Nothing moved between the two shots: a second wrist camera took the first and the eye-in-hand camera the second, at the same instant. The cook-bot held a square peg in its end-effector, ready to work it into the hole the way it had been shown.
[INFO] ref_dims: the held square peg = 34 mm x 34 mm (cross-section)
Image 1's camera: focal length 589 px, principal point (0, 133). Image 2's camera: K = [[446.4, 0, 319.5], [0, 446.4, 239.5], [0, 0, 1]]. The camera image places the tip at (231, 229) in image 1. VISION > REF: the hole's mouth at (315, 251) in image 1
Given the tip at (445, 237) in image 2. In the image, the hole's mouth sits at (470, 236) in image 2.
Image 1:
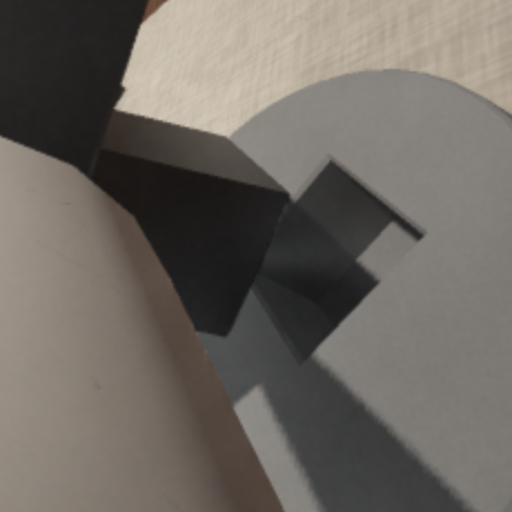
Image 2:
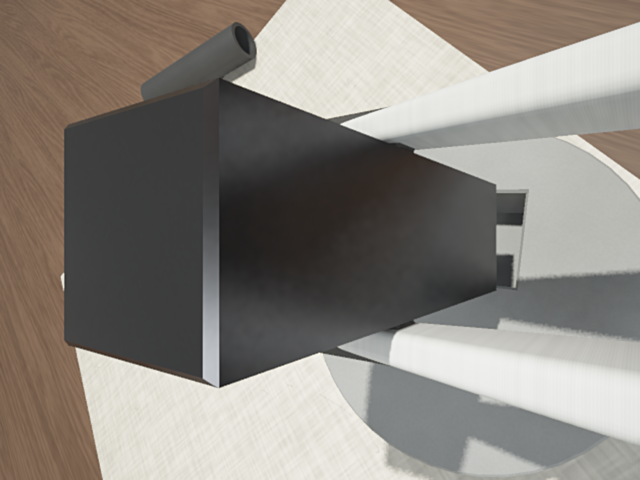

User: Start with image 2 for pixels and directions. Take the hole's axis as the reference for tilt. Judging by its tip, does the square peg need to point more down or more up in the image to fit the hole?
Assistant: down
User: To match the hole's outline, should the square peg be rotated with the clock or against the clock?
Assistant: with
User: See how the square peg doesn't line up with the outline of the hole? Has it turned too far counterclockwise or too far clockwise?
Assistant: counterclockwise
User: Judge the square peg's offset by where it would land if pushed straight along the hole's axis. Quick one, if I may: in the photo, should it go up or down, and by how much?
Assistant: Up, 5 mm
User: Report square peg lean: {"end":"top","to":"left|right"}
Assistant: {"end":"top","to":"left"}
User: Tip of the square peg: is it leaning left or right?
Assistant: Right.
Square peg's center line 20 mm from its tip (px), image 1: (147, 210)
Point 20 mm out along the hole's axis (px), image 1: (243, 213)
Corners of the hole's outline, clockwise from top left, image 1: (327, 158), (420, 233), (300, 359), (239, 263)
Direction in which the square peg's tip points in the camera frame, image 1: [0.97, 0.23, 0.08]
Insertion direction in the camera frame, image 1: [0.88, 0.45, 0.17]
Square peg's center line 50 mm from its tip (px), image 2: (375, 236)
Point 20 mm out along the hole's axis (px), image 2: (453, 220)
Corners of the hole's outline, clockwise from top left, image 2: (432, 192), (525, 191), (514, 287), (419, 276)
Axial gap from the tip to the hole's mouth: 18 mm
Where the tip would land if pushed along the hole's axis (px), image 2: (461, 250)
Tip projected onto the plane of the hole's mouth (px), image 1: (293, 262)
